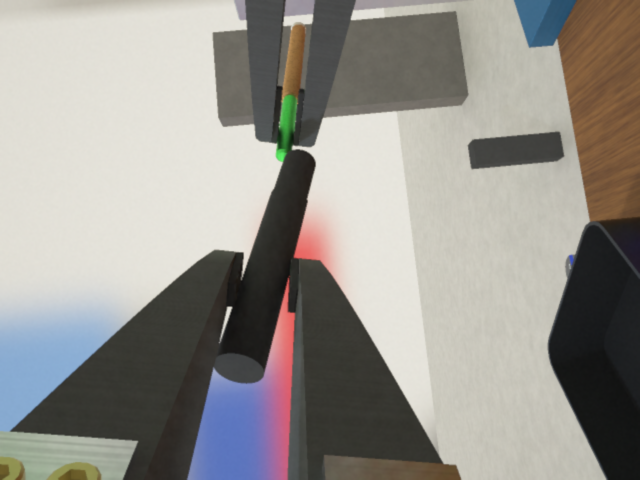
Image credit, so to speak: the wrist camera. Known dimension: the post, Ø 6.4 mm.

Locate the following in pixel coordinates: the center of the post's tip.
(283, 157)
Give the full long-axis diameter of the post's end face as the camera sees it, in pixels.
11 px
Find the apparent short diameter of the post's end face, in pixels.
9 px
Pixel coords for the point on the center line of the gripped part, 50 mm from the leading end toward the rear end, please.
(273, 252)
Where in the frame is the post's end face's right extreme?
(289, 157)
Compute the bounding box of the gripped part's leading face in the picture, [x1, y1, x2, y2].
[283, 148, 316, 175]
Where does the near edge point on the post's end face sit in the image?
(283, 152)
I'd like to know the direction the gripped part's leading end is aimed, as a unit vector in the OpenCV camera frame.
[0.14, -0.67, 0.73]
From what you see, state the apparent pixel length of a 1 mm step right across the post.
2.6
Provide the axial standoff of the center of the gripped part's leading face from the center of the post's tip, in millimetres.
2.4 mm
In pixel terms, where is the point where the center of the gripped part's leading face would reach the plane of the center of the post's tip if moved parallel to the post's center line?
(300, 158)
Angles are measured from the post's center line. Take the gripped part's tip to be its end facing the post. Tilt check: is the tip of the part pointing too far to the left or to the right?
right
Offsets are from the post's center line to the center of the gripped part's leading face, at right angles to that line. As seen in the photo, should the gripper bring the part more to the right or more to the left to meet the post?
It should bring it more to the left.
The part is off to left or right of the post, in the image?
Right
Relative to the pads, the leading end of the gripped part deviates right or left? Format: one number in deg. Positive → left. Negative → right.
-7
